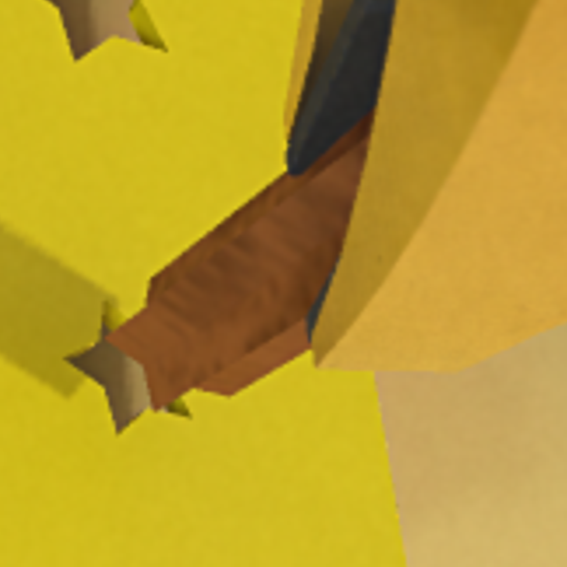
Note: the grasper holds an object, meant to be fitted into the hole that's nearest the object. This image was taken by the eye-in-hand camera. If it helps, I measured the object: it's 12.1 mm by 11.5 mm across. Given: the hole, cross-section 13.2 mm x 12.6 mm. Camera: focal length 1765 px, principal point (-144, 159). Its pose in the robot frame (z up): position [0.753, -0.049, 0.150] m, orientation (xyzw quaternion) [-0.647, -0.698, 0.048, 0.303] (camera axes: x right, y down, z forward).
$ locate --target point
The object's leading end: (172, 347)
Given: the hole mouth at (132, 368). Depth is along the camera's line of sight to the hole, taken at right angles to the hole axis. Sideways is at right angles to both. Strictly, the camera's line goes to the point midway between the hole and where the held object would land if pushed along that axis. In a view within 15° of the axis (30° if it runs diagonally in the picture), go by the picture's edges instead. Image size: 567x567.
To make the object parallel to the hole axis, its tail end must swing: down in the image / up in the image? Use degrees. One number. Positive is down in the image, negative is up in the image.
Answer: -1
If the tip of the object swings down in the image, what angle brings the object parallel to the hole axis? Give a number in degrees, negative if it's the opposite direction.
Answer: 1
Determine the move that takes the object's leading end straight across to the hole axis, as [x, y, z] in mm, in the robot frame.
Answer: [-1.0, 0.1, 0.0]
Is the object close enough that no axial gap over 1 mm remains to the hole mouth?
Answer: No
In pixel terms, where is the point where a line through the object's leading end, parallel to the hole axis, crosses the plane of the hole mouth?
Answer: (131, 378)
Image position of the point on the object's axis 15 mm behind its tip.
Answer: (255, 290)
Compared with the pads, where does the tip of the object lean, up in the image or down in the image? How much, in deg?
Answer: 5 degrees up
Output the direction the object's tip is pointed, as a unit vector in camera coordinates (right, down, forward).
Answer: [-0.27, 0.39, 0.88]
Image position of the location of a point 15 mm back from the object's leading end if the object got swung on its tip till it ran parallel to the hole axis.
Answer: (269, 276)
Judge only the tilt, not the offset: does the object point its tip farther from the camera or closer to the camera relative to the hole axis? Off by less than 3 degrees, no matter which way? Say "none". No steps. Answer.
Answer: Farther
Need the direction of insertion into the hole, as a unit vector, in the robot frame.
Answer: [0.00, 0.00, -1.00]
